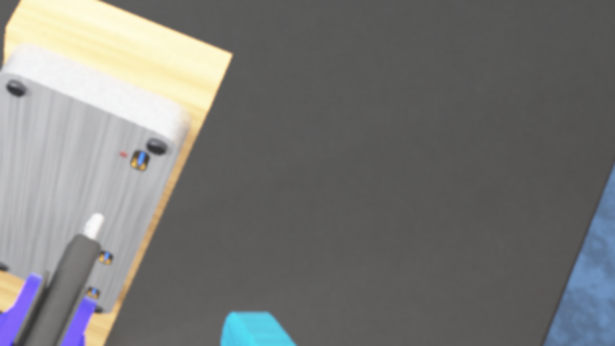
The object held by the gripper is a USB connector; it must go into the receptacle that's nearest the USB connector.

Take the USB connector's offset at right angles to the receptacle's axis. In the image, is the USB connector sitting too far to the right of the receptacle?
No
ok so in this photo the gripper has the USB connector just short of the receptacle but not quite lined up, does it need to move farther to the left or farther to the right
farther to the right
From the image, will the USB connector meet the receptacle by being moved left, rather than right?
No
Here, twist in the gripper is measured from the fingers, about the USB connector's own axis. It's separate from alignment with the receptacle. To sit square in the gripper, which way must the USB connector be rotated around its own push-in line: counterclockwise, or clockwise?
It must be rotated counterclockwise, by 11 degrees.
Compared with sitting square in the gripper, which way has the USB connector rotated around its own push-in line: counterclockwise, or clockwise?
It has rotated clockwise, by 11 degrees.
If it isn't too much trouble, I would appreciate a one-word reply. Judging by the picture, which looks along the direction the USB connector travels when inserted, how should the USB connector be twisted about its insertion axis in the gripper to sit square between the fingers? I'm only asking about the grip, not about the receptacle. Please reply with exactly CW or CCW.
CCW
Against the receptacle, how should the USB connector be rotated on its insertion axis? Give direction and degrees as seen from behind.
Anticlockwise 11°
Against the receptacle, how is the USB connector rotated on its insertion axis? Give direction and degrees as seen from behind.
Clockwise 11°
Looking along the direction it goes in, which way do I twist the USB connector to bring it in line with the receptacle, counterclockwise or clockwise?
Twist it 11° counterclockwise.
